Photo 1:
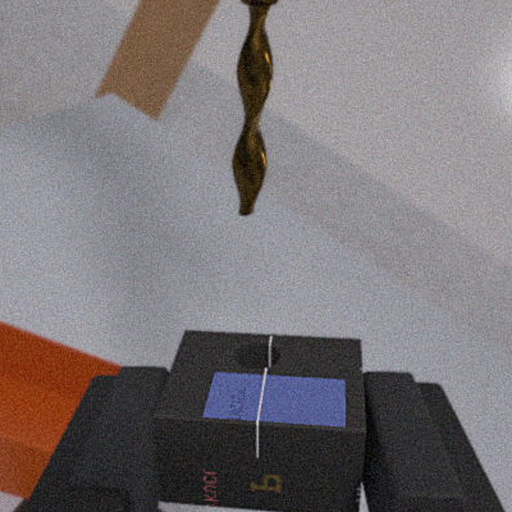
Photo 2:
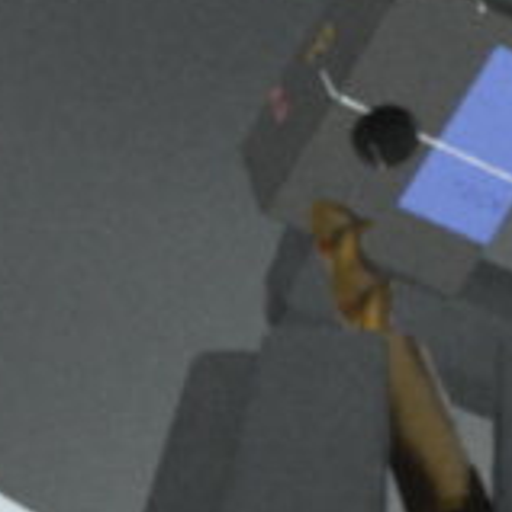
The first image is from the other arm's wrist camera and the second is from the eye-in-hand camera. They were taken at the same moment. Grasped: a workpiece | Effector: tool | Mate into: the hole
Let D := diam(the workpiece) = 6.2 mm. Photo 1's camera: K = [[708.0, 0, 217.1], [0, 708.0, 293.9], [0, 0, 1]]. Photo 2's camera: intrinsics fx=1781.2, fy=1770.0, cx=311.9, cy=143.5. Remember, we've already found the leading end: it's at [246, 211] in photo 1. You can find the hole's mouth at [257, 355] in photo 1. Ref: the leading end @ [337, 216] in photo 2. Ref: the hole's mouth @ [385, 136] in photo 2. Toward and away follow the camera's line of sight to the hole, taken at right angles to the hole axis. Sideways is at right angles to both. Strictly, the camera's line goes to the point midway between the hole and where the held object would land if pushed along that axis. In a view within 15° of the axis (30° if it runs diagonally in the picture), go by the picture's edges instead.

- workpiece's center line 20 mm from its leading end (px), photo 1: [253, 96]
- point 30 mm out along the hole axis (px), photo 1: [256, 200]
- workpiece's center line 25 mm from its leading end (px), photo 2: [375, 317]
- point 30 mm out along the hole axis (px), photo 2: [447, 258]
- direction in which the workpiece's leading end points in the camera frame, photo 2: [-0.12, -0.32, 0.94]
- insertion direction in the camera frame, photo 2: [-0.17, -0.41, 0.89]
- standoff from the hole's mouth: 2.40 cm
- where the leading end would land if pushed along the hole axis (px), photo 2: [298, 122]
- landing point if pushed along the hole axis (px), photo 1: [248, 326]

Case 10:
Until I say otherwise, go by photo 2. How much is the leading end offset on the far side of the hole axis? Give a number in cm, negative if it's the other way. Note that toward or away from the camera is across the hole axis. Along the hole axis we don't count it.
-0.63

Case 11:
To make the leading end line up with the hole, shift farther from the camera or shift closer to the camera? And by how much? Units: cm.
0.63 cm farther

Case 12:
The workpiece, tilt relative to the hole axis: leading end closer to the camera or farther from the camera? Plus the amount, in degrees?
6° farther

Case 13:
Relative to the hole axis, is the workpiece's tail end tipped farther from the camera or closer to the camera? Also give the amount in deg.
6° closer

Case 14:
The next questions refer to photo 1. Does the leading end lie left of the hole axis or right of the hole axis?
left

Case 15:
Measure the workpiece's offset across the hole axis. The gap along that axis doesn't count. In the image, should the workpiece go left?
No
